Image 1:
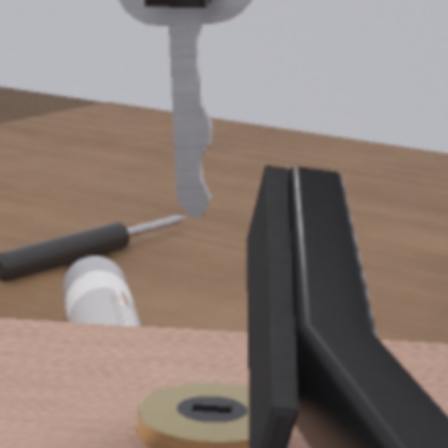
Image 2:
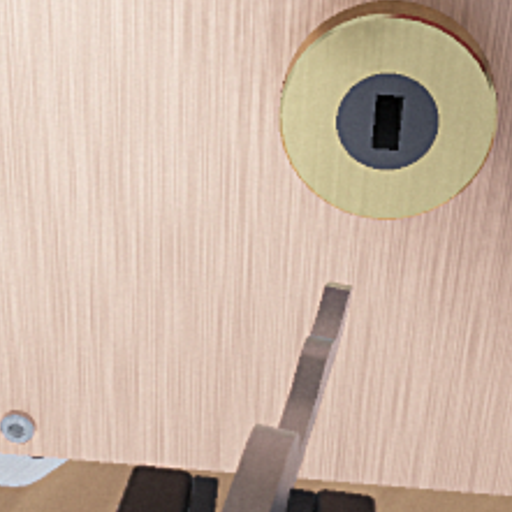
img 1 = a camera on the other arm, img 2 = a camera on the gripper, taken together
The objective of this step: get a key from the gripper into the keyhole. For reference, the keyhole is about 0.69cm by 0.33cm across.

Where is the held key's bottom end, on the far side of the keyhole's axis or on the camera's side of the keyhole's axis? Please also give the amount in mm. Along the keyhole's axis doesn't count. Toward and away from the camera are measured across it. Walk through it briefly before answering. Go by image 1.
Image 1: tip at (197, 216), keyhole at (212, 409)
Image 2: tip at (339, 290), keyhole at (387, 122)
Let g be the gap along the axis, d the offset away from image 1's camera, and s the offset to the right in image 1
s ≈ -3.4 mm
In image 1 it looks 32.3 mm out along the axis: 0.93 g + 0.37 d = 32.3
In image 2 it looks -4.3 mm across the axis (right is positive): -1.0 d - 0.02 s = -4.3
Solving: g = 33.0 mm, d = 4.4 mm
=> far side, 4.4 mm

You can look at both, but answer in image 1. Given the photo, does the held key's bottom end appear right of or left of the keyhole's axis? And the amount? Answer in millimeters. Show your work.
Tip at (197, 216), keyhole at (212, 409)
Gap along the axis ≈ 33.1 mm
Pushed straight in, it lands at (192, 399)
Its miss has a component of 19.5 px left
Scale that way ≈ 5.74 px/mm
Offset = 19.5 / 5.74 = 3.4 mm
=> left, 3.4 mm

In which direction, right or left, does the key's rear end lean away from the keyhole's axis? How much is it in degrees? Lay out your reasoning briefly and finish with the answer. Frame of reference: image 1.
Tip at (197, 216)
30 mm back along its center line: (188, 38)
If it were straight, that would be at (201, 39)
The difference has a component of 13.1 px left
At about 6.02 px/mm, that's 13.1 / 6.02 = 2.2 mm
Its rear end leans asin(2.2 / 30) = 4° that way, so its tip points right
=> left, 4°

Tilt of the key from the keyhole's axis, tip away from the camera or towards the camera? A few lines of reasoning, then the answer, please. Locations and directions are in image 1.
If it were straight, the key would be seen about 76° from end-on
It's seen about 84° from end-on
Its rear end leans 84 - 76 = 8° away from the camera, so its tip points towards the camera
=> towards
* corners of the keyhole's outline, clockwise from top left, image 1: (193, 404), (232, 406), (231, 414), (191, 411)
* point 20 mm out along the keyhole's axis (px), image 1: (215, 298)
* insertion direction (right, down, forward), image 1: [0.00, 0.96, 0.26]
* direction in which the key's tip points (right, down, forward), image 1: [0.06, 0.99, 0.11]
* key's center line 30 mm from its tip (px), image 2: (278, 476)
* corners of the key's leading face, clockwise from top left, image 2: (328, 280), (353, 286), (350, 300), (326, 295)
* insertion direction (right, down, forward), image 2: [0.08, -0.66, 0.75]
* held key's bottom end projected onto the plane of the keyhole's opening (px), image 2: (351, 149)

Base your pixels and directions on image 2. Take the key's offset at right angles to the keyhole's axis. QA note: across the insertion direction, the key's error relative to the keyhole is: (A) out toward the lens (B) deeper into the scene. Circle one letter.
B

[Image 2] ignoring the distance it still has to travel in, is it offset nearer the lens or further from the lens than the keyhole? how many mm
further from the lens, 3.6 mm

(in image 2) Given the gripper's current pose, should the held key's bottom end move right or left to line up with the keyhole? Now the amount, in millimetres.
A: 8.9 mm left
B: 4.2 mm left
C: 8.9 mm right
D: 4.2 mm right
D
